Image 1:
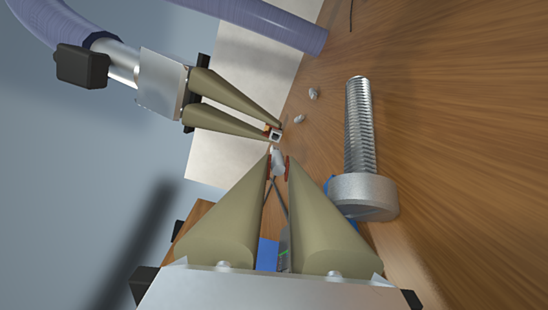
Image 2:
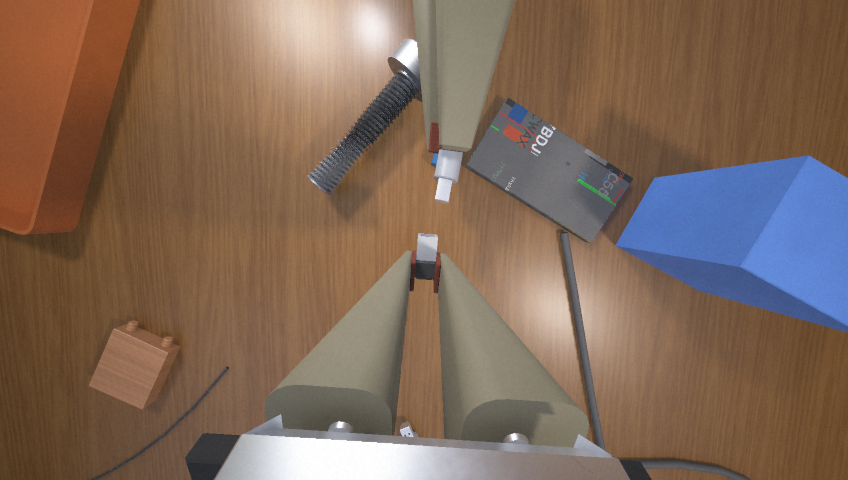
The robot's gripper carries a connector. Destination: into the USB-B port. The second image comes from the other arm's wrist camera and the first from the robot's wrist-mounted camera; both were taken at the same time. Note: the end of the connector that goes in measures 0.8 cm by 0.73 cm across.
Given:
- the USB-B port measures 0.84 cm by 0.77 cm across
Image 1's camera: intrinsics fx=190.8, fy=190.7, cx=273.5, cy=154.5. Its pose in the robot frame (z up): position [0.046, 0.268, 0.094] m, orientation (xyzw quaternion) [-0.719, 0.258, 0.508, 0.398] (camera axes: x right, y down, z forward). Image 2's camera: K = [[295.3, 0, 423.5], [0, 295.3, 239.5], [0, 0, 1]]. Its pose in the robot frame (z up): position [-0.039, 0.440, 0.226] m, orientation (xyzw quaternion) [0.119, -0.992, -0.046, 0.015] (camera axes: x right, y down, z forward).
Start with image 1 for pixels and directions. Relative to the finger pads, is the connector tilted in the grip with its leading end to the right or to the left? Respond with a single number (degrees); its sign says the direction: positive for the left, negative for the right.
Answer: 9

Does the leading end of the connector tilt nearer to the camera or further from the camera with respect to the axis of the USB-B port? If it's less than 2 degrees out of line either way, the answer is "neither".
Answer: nearer

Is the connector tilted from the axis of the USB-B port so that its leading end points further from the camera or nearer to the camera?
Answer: nearer

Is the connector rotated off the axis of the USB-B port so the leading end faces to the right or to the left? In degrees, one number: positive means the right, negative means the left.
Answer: -9

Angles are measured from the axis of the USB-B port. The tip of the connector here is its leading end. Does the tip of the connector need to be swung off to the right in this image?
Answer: Yes.

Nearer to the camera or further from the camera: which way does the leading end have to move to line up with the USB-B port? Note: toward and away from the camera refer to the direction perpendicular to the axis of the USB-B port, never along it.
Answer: nearer

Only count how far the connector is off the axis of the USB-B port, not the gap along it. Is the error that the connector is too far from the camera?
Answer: Yes

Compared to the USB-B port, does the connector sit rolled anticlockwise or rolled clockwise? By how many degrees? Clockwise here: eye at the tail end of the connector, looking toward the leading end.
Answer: Can't tell exactly from this view: probably between 20 degrees clockwise and 12 degrees anticlockwise. I'd look again from closer, or from another side.
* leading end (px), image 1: (274, 148)
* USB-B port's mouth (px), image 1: (275, 136)
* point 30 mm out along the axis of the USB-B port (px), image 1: (274, 146)
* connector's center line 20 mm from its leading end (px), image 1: (276, 160)
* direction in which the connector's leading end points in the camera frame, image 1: [-0.11, -0.55, 0.83]
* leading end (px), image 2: (441, 201)
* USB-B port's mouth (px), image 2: (427, 235)
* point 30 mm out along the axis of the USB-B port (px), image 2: (432, 180)
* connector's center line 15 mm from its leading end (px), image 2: (446, 175)
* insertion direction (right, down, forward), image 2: [-0.08, 0.99, 0.15]
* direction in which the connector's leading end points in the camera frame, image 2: [-0.19, 0.98, -0.05]
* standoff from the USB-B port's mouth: 18.9 mm
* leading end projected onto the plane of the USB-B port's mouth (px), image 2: (438, 235)
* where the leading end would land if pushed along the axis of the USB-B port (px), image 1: (274, 142)
